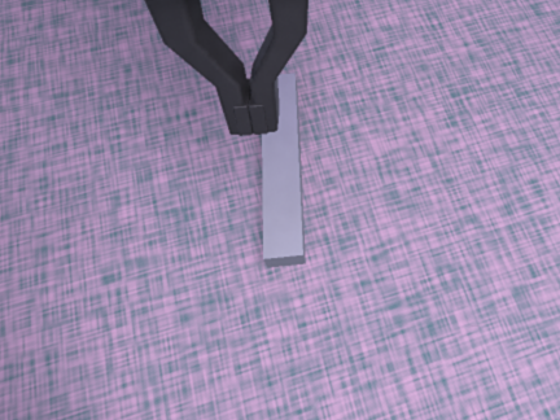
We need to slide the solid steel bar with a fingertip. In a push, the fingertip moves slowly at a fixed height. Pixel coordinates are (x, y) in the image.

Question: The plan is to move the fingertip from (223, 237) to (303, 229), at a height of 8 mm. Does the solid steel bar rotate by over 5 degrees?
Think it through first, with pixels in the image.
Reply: In the image, it goes mostly right.
The center of mass is at (282, 163).
The push's line passes below the center of mass.
Pushing right, below the center of mass, turns it counterclockwise.
Answer: Yes
